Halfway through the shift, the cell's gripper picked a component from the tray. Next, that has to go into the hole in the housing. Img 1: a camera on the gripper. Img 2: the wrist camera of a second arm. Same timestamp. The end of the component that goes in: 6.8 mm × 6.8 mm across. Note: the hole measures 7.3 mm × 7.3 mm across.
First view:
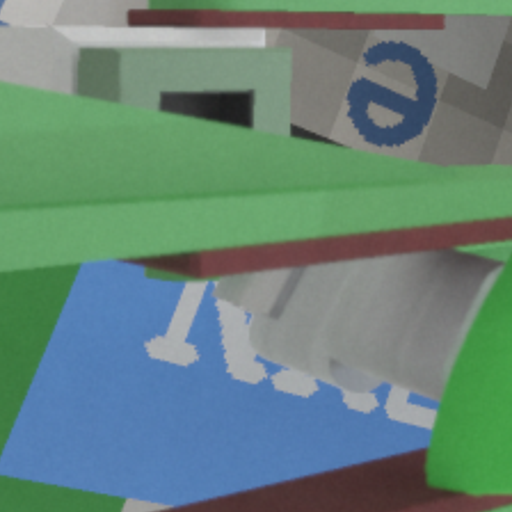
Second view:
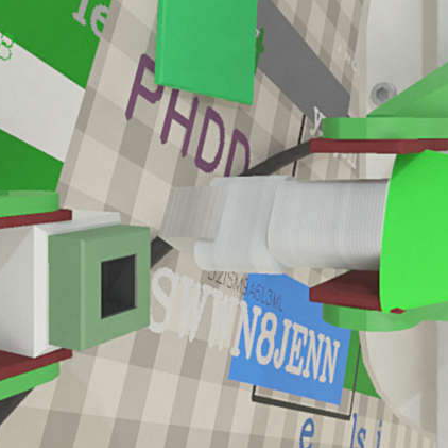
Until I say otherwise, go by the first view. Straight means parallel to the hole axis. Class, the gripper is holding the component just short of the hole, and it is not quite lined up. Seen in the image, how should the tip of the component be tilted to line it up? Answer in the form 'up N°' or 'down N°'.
down 3°
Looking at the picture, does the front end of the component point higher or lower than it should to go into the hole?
higher
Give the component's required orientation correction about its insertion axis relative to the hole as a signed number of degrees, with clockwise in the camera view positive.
-30°
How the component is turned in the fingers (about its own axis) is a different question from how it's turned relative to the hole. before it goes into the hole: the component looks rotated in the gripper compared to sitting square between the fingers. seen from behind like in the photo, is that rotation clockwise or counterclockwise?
clockwise
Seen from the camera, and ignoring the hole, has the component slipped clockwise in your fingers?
Yes
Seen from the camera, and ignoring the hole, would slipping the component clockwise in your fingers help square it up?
No
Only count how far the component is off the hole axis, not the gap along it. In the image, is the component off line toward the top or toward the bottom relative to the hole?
Toward the bottom
